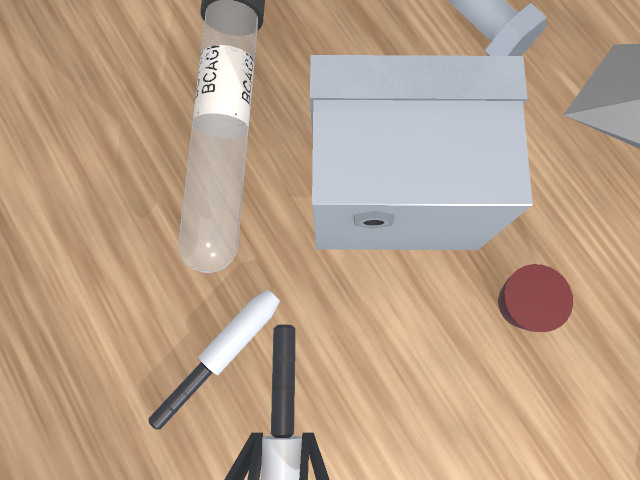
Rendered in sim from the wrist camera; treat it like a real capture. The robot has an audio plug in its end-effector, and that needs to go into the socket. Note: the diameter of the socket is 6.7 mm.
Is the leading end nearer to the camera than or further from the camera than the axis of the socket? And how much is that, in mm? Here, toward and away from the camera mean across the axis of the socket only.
nearer, 10 mm

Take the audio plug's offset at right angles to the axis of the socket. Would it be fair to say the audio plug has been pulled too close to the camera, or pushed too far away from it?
pulled

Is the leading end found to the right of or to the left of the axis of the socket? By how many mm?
left, 27 mm

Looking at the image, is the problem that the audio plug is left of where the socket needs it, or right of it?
It's left of it.

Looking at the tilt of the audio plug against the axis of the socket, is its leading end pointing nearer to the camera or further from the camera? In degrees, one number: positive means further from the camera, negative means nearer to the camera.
0
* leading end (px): (284, 325)
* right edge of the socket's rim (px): (384, 222)
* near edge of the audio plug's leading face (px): (283, 324)
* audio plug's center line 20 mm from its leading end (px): (283, 398)
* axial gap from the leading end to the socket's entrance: 33 mm
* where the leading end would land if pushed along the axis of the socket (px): (287, 213)
